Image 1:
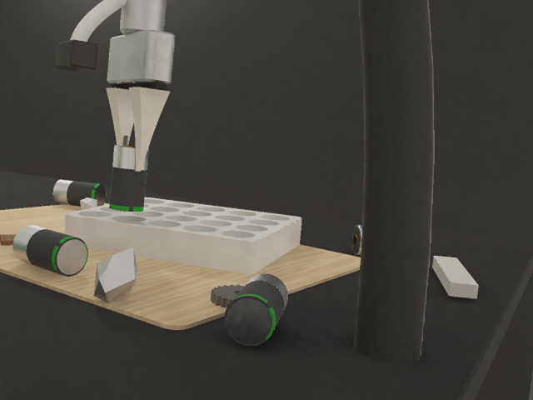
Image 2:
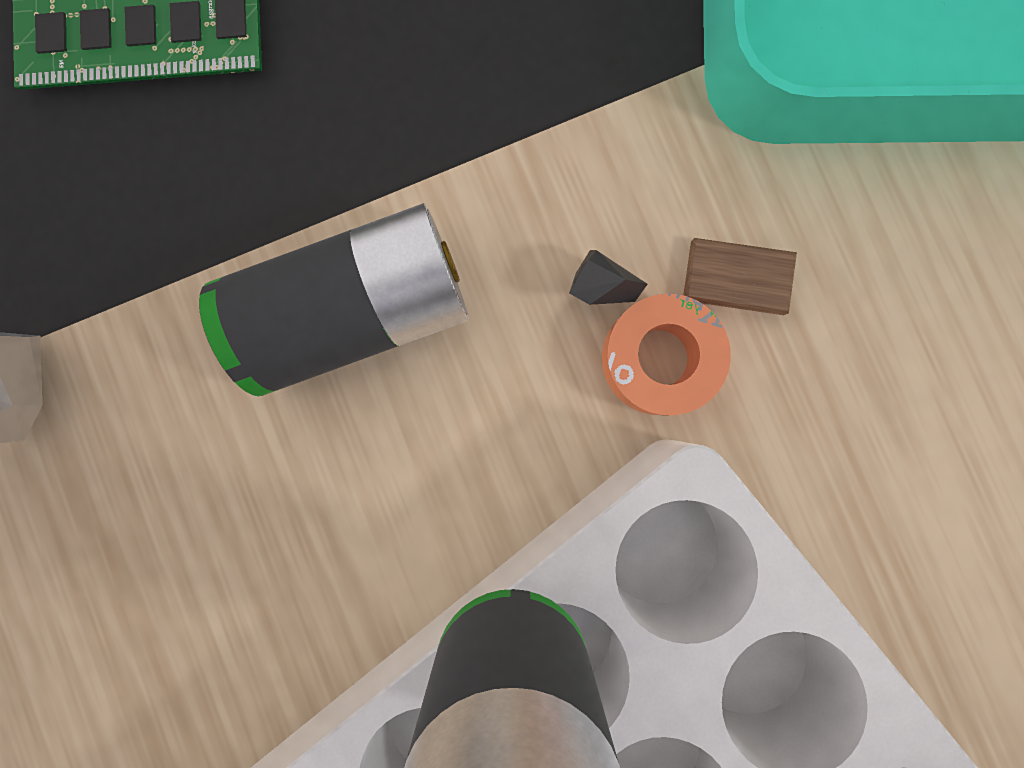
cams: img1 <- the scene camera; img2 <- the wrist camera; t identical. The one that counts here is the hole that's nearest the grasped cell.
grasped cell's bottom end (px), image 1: (126, 209)
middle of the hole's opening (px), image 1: (129, 218)
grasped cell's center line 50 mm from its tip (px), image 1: (130, 158)
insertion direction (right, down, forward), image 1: [-0.08, 0.99, 0.14]
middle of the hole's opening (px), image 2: (558, 675)
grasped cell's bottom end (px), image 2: (512, 664)
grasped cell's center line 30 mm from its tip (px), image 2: (512, 754)
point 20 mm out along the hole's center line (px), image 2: (563, 721)
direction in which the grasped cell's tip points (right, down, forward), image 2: [0.00, 0.00, 1.00]
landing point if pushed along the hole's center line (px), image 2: (513, 643)
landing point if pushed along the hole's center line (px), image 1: (125, 220)

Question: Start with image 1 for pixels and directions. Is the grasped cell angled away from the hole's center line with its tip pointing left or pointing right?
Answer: left

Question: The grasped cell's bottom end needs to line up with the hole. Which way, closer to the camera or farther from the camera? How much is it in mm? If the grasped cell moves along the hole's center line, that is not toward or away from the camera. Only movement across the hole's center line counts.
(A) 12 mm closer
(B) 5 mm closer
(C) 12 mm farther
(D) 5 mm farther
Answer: C

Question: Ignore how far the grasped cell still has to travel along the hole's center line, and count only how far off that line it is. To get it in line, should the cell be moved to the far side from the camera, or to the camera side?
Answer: To the far side from the camera, 12 mm.

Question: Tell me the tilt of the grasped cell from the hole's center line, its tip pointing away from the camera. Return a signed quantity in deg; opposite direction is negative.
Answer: -3

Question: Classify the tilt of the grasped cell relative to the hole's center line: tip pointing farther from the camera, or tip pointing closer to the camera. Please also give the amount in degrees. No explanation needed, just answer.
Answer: closer, 3°
